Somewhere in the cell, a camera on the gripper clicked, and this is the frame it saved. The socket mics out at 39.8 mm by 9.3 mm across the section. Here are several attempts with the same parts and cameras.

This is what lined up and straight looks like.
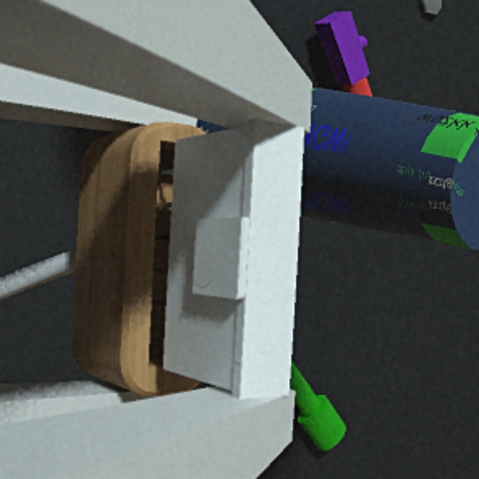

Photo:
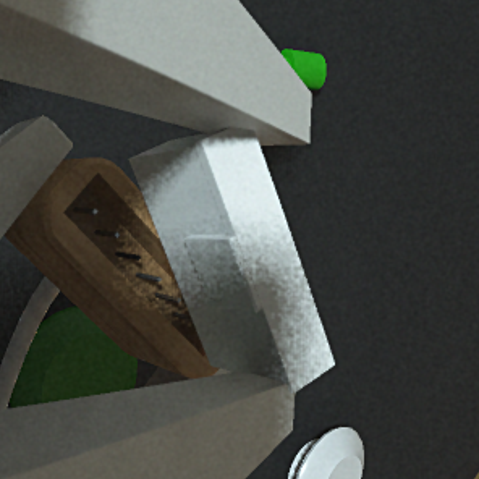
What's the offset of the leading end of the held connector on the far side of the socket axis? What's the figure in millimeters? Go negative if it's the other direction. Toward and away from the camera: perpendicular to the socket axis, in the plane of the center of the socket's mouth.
2.5
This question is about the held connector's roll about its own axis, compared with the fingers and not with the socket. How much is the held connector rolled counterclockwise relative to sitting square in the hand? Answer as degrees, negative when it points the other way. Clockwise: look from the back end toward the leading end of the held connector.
28
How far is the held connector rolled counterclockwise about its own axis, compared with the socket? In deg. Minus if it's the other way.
-23
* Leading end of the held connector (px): [189, 255]
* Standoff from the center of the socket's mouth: 6.8 mm

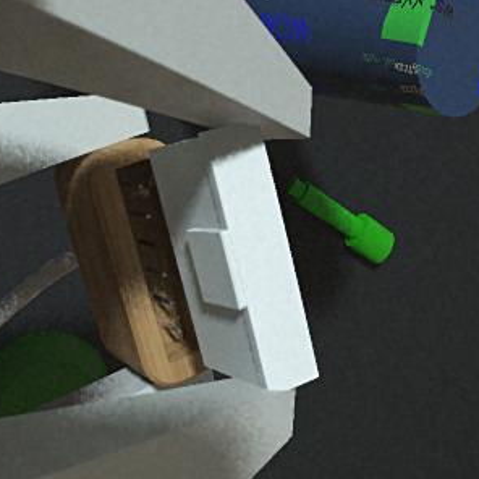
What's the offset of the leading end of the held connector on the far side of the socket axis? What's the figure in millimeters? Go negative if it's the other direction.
-1.4
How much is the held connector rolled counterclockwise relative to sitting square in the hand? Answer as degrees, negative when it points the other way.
20
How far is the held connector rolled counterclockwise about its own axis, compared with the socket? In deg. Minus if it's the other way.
-3
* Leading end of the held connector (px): [197, 253]
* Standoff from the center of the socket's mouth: 14.0 mm

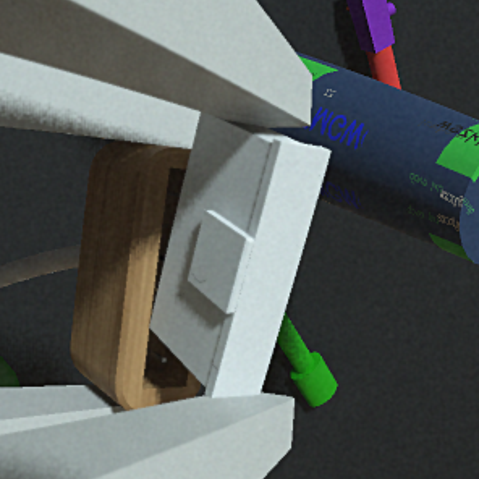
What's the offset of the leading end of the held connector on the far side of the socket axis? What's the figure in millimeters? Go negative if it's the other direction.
-3.2
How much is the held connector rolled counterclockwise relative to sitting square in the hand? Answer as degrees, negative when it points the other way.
0
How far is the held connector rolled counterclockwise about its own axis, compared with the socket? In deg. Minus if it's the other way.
0
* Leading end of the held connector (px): [194, 224]
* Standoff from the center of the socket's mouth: 3.9 mm

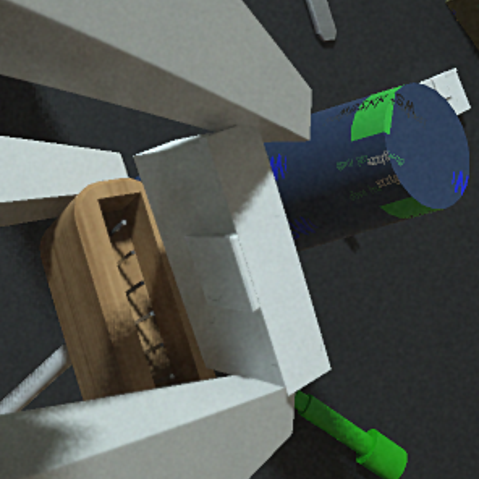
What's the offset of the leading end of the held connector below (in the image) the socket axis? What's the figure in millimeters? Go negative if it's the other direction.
-4.4
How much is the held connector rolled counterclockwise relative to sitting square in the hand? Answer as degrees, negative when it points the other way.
25
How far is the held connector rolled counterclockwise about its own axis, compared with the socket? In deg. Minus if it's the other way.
12
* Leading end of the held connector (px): [189, 255]
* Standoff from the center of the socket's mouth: 12.0 mm

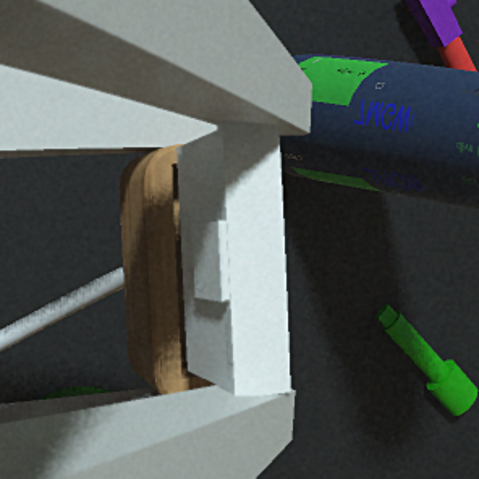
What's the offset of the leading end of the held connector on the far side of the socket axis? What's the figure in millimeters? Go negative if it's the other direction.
-2.0
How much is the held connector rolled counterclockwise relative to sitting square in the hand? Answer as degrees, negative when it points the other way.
6
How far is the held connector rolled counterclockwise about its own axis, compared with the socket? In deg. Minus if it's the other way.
0
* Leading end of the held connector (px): [204, 258]
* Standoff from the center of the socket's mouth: 7.1 mm
